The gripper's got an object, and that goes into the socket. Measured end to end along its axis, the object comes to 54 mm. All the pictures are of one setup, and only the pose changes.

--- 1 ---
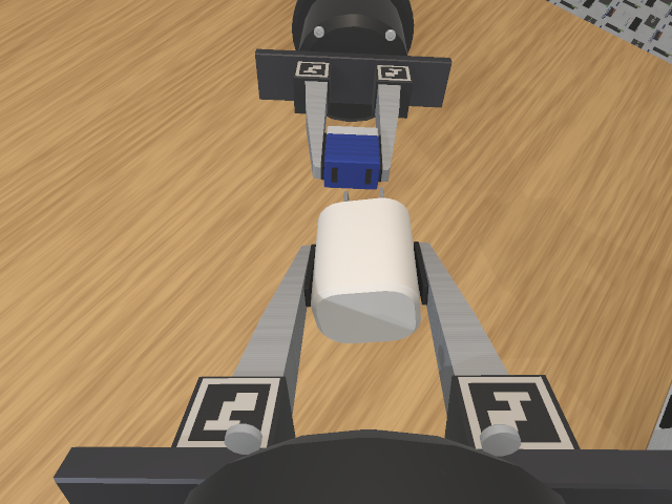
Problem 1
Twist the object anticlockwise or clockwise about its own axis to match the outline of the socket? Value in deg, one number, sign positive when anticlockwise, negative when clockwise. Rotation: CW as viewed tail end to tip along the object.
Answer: -11
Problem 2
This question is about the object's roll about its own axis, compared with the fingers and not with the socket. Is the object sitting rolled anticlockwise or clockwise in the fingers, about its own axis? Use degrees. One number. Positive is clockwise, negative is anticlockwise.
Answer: -6
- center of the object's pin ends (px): (364, 195)

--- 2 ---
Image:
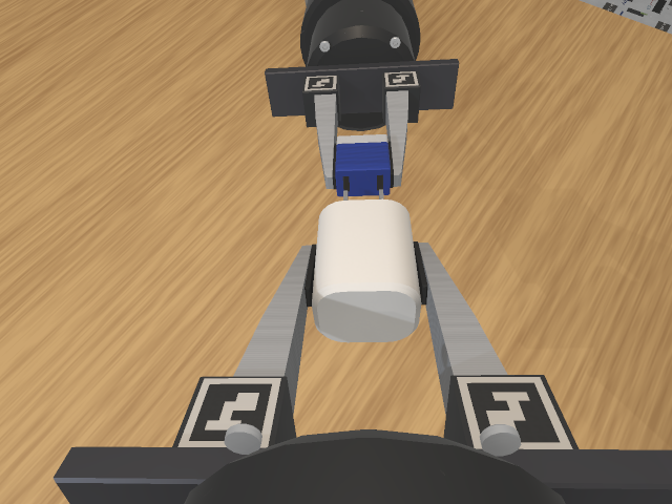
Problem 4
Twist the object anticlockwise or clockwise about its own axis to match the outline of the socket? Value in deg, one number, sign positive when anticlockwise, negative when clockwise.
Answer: 0
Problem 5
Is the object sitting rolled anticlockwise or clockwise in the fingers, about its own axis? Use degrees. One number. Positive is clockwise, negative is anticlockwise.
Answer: 0
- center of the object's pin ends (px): (363, 196)

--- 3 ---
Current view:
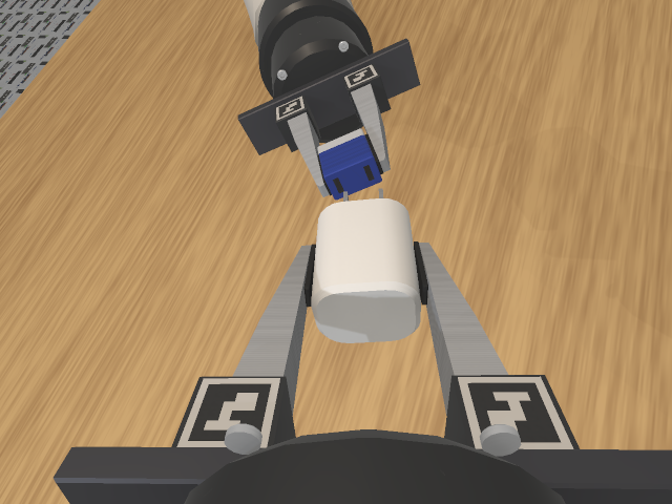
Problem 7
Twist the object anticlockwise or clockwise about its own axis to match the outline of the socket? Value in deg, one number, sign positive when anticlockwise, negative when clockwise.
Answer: 14
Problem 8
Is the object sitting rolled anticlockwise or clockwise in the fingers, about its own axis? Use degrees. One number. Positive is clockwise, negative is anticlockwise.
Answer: -4
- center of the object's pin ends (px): (363, 196)

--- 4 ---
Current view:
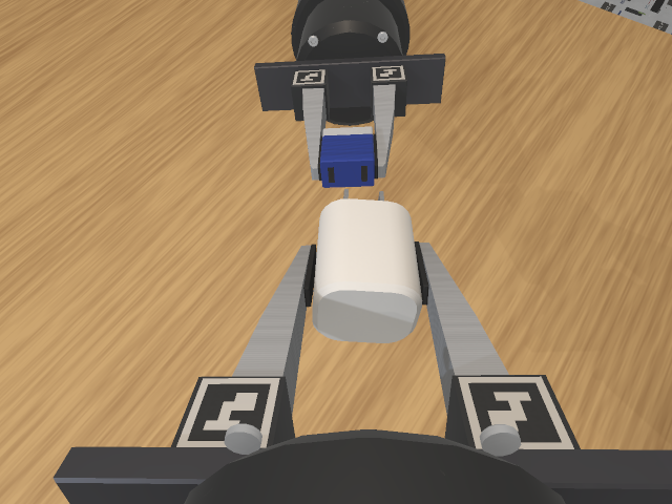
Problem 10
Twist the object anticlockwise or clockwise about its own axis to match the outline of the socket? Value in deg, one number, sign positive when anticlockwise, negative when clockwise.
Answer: 7
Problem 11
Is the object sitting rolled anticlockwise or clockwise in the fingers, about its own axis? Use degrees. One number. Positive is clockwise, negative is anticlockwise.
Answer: 7
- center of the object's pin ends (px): (363, 196)

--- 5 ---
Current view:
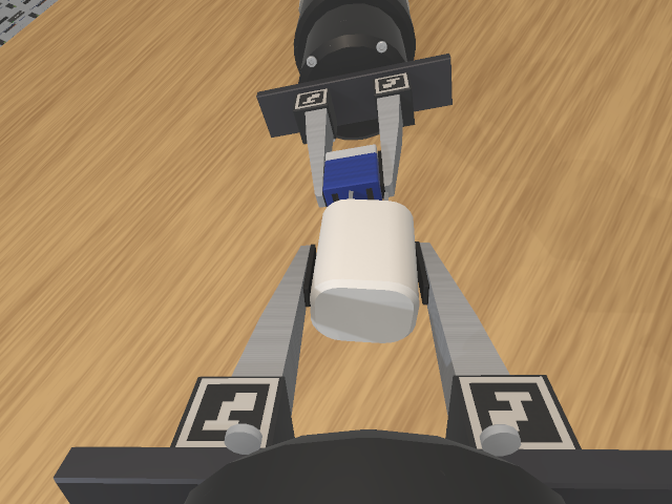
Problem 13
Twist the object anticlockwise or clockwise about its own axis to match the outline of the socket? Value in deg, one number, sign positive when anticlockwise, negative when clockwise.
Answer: 12
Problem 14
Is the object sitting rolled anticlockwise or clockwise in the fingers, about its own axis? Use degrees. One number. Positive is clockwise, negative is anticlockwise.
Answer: 3
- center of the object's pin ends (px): (368, 197)

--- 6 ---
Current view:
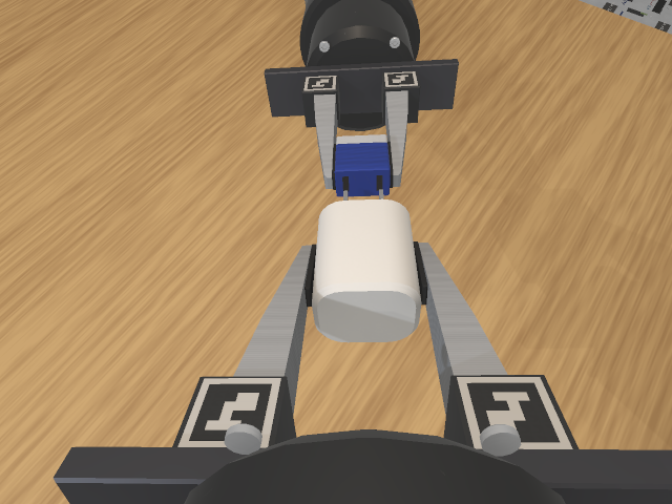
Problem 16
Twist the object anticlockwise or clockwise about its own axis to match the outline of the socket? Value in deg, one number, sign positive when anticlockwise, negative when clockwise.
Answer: 0
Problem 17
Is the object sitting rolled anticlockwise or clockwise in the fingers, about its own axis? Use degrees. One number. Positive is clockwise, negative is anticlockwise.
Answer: 0
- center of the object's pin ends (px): (363, 196)

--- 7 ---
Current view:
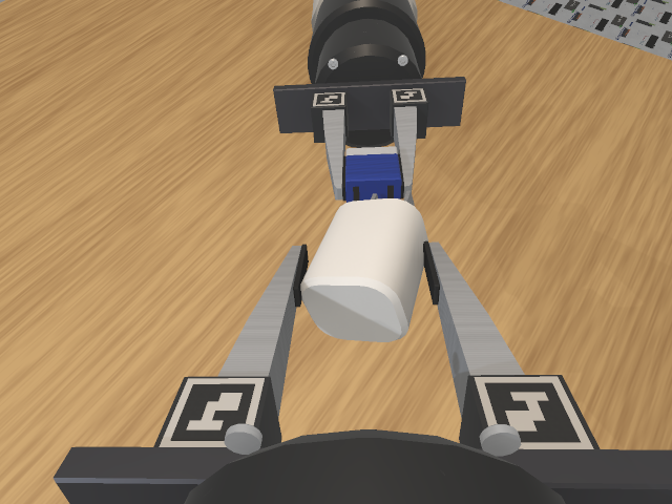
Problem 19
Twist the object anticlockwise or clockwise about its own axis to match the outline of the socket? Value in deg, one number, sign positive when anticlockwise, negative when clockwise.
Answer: -15
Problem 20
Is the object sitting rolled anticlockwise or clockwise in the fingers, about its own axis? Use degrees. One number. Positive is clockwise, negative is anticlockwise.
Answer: -15
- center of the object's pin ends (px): (393, 198)
